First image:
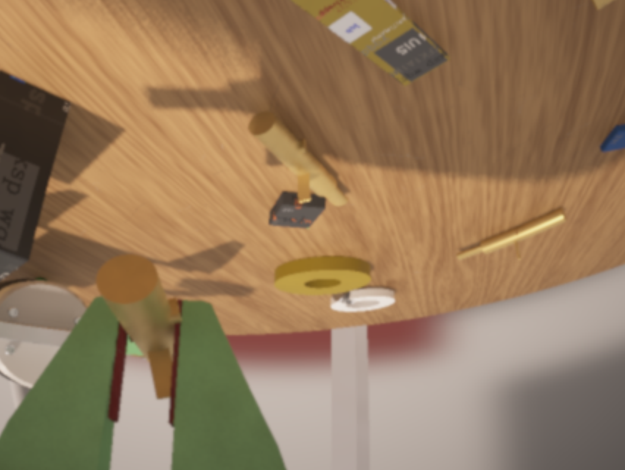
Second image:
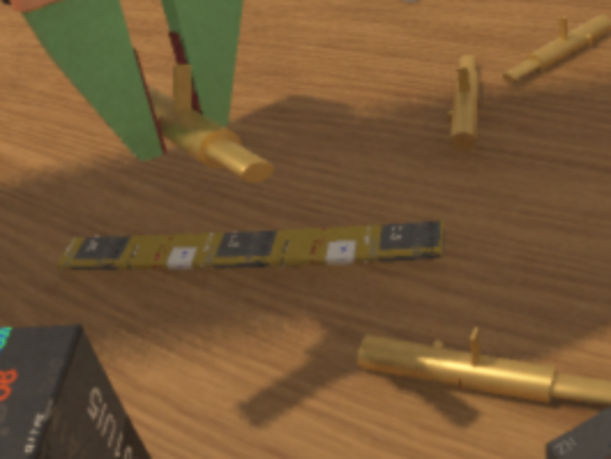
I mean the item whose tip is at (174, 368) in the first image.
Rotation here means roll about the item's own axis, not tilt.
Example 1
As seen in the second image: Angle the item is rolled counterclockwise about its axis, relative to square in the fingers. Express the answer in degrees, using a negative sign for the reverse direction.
-14
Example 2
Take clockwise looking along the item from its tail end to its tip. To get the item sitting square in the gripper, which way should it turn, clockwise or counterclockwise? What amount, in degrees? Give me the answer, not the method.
clockwise, 14 deg
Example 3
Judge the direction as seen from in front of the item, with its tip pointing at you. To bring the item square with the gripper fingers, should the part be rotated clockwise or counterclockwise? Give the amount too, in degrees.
counterclockwise, 14 deg
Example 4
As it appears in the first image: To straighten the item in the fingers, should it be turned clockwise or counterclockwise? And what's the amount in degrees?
clockwise, 14 deg
